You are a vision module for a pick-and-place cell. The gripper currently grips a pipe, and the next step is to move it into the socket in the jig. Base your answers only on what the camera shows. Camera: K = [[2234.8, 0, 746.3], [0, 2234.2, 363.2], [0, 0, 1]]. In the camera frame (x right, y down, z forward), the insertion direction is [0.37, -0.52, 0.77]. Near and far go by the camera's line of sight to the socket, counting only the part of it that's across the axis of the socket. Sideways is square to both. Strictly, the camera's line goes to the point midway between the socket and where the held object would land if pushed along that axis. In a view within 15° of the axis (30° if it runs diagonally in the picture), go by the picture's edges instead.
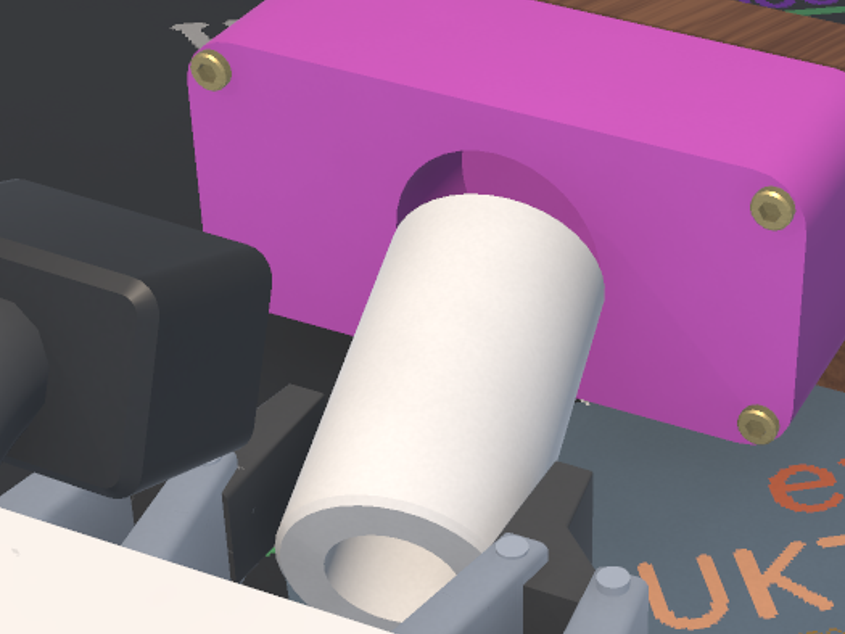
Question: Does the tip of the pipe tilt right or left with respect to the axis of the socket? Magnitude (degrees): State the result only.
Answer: Left, 17°
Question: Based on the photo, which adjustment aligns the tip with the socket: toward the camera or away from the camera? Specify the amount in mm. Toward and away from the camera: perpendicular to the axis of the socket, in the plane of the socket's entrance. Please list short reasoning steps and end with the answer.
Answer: Tip at (497,275), socket at (497,252)
Gap along the axis ≈ 6.4 mm
Pushed straight in, it lands at (515,256)
Its miss has a component of 9.7 px toward the camera
Scale that way ≈ 4.56 px/mm
Offset = 9.7 / 4.56 = 2.1 mm
Final answer: Away, 2.1 mm
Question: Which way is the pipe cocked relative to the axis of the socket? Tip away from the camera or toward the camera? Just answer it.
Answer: Toward
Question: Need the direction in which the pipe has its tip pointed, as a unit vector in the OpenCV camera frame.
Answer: [0.16, -0.73, 0.67]
